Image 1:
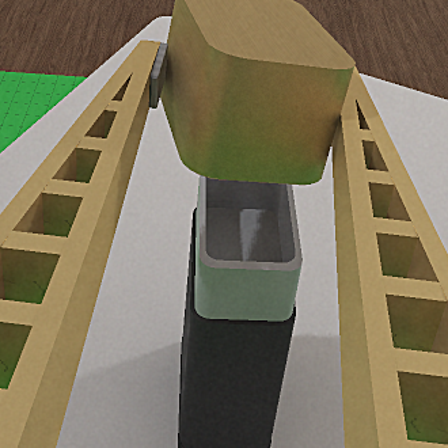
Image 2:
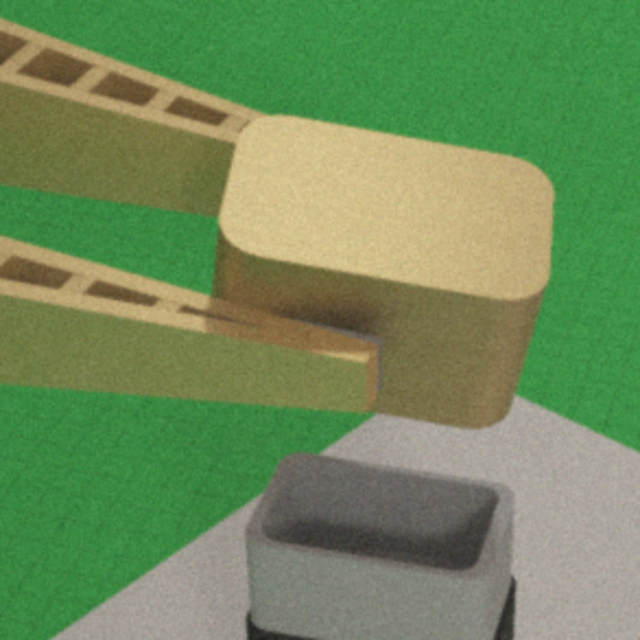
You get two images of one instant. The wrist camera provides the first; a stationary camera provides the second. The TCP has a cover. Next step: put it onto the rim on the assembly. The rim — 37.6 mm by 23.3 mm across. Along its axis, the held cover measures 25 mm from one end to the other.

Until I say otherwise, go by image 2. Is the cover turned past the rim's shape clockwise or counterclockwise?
counterclockwise
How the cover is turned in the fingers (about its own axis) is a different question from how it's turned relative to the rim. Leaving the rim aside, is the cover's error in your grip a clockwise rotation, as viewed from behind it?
No
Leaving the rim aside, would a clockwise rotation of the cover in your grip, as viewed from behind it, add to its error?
No
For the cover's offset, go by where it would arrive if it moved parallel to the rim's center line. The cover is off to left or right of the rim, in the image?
Left
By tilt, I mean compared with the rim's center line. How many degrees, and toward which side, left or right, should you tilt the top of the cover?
9 degrees, left
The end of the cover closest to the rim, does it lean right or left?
It leans left.
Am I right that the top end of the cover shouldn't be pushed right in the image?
Yes
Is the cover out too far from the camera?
Yes
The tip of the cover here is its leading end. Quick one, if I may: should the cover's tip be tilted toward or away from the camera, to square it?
Toward
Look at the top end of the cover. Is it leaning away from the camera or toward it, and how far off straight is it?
Toward the camera, 11 degrees
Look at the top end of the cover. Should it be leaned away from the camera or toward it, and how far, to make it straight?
Away from the camera, 11 degrees
